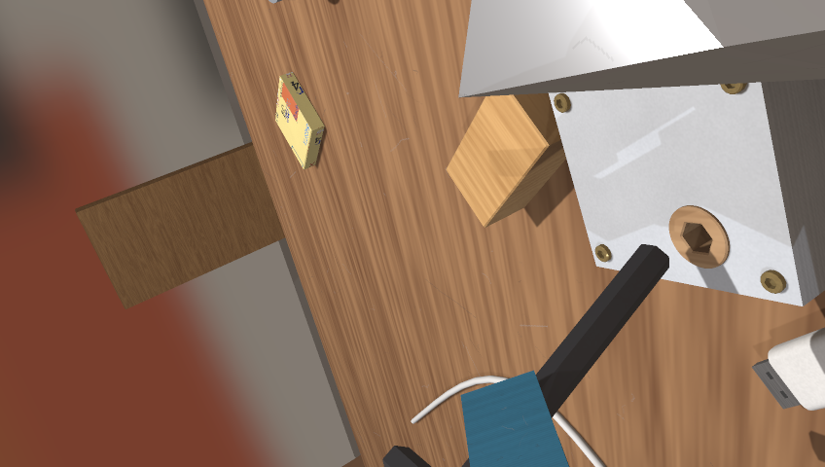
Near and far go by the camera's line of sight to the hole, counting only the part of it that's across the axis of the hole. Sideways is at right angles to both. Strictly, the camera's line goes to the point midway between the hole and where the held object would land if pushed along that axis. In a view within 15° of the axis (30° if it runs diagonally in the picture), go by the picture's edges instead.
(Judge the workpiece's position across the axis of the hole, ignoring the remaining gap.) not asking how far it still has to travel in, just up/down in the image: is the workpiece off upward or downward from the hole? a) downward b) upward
b

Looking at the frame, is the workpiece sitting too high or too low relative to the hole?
Too high

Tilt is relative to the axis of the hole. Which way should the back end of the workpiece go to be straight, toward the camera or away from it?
Toward the camera, by 11°.

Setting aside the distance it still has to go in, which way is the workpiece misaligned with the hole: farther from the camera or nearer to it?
Farther

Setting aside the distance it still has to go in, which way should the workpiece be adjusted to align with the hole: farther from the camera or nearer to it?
Nearer

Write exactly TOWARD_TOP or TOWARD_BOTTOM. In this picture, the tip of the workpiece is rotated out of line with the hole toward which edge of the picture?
TOWARD_TOP

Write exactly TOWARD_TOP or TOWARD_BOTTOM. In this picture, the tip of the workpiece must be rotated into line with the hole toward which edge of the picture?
TOWARD_BOTTOM
